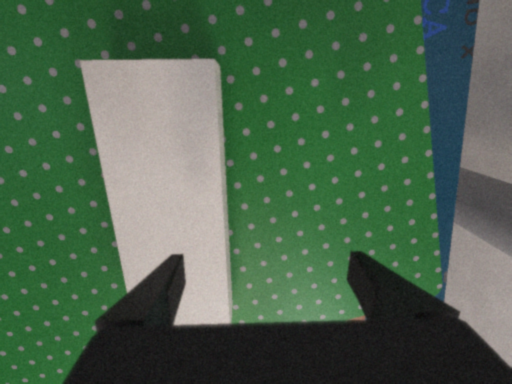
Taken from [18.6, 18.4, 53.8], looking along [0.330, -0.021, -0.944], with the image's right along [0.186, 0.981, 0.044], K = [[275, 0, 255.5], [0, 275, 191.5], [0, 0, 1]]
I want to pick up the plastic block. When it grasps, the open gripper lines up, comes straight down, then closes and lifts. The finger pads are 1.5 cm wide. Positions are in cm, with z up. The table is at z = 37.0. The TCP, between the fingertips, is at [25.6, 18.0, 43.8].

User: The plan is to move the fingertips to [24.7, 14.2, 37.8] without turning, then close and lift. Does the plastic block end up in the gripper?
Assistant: No
